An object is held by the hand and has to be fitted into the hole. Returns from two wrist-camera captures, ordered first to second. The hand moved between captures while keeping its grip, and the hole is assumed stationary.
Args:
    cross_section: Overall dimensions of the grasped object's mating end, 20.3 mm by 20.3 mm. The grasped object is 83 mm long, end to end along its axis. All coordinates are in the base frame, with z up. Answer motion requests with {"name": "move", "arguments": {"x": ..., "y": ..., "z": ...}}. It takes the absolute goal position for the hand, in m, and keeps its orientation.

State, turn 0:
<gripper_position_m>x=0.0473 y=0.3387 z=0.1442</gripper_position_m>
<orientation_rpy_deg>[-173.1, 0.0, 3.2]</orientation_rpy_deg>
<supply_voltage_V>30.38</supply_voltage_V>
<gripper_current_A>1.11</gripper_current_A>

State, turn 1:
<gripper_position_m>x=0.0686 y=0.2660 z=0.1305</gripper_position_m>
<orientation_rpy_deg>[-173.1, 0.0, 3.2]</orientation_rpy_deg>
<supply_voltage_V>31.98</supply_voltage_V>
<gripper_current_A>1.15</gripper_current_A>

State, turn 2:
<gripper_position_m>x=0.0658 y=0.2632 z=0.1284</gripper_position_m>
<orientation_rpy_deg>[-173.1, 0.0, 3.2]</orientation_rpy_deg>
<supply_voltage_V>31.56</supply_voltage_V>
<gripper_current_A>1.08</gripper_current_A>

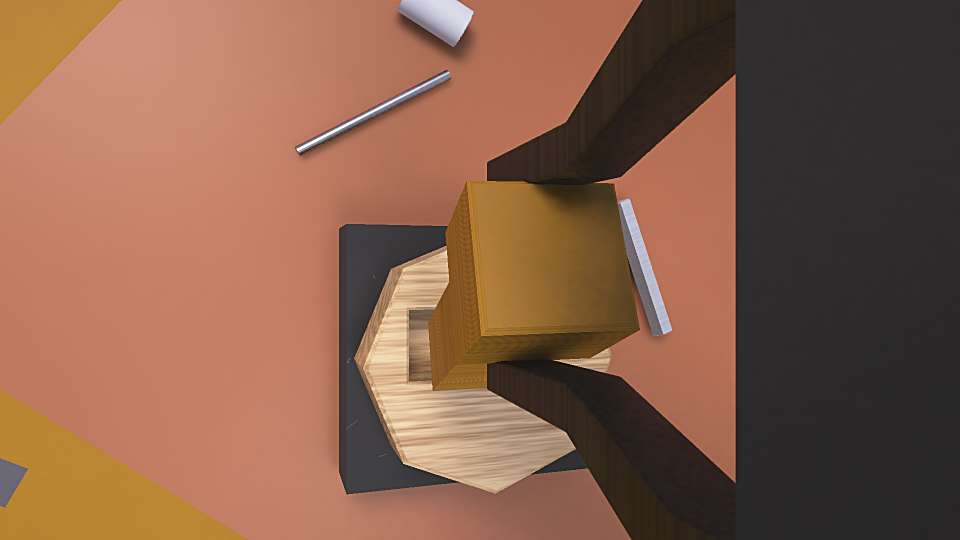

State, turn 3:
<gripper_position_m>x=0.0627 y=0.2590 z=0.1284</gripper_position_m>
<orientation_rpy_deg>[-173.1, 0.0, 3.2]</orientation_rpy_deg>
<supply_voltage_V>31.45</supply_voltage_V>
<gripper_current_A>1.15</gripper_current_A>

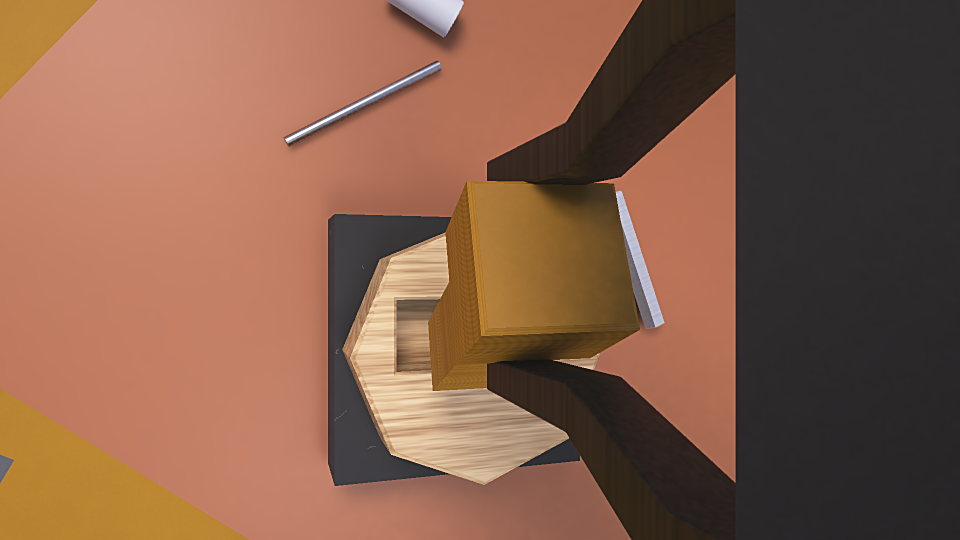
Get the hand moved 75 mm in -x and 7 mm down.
{"name": "move", "arguments": {"x": -0.0123, "y": 0.2590, "z": 0.1214}}
